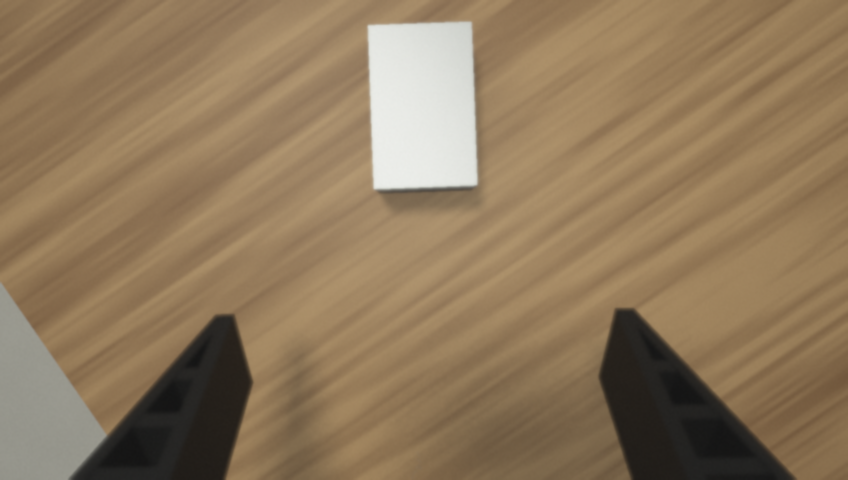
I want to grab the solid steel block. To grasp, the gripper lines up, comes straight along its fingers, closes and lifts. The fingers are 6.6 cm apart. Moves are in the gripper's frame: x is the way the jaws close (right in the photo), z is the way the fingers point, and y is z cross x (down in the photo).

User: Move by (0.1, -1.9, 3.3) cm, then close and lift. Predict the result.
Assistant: It's held firmly, and lifts cleanly.

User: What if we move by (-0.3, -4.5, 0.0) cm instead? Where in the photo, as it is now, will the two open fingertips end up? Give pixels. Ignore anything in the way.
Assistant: (157, 116) and (642, 108)

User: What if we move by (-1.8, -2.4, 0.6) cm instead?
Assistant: (113, 221) and (511, 215)

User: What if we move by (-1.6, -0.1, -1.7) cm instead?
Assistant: (113, 428) and (533, 422)

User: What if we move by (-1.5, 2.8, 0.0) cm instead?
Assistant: (196, 443) and (510, 438)

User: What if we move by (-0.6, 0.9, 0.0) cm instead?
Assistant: (224, 383) and (568, 377)
